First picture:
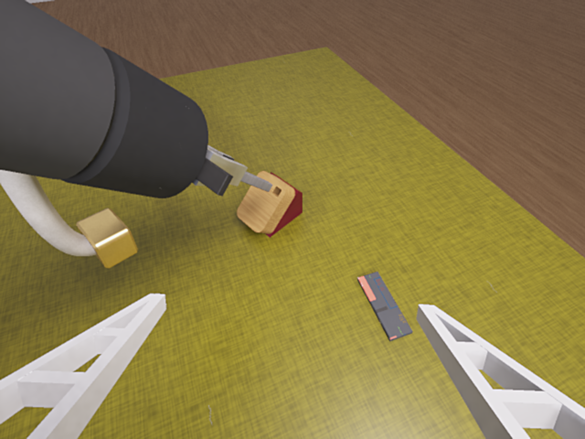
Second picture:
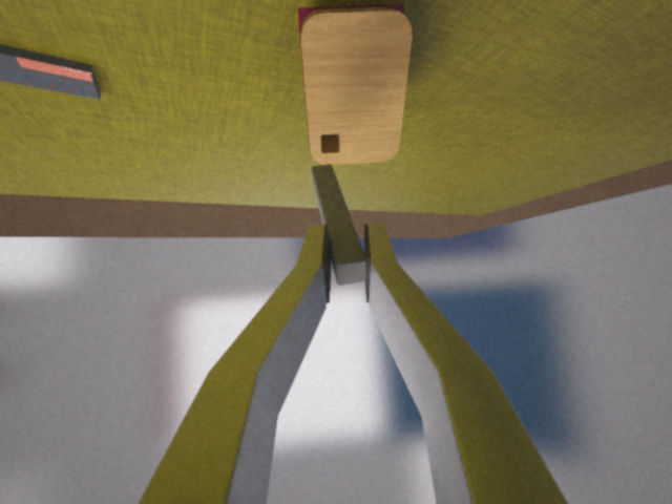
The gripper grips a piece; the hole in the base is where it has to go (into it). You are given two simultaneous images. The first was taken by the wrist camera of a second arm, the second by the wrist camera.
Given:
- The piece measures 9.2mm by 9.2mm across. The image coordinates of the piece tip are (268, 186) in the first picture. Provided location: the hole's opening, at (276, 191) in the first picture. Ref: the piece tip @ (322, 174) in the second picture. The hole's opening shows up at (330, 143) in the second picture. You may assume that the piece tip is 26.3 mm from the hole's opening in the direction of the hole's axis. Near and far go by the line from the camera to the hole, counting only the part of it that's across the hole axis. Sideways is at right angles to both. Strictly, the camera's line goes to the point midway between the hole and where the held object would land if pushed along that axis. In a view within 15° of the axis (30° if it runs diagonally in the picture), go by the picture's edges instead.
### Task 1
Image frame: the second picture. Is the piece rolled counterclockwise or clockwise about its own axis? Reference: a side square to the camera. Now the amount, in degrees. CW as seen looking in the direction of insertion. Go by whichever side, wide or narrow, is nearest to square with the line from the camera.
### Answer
10.7 degrees clockwise

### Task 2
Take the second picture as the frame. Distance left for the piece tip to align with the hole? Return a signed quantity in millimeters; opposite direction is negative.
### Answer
-5.4

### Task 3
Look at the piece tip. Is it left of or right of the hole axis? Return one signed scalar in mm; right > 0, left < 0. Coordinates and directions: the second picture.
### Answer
-5.4

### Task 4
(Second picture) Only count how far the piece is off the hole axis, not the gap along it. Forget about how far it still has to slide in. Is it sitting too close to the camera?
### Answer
No

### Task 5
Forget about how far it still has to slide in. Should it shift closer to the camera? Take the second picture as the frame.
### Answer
Yes

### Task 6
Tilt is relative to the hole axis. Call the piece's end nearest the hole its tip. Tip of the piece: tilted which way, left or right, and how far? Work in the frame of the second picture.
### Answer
5.7° to the left

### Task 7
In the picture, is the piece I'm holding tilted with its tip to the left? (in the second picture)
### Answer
Yes
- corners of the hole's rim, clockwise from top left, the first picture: (276, 185), (282, 190), (277, 197), (271, 193)
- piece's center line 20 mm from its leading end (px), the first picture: (255, 181)
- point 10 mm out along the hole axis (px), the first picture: (272, 189)
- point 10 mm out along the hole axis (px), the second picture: (331, 152)
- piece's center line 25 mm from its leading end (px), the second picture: (331, 204)
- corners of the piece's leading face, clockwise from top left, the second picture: (312, 166), (331, 164), (332, 181), (313, 183)
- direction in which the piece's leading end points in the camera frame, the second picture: [-0.17, -0.65, 0.74]
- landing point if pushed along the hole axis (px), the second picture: (320, 149)
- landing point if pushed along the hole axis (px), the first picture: (281, 191)

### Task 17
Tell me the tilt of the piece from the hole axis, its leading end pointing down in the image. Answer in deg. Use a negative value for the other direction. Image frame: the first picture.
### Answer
1.1
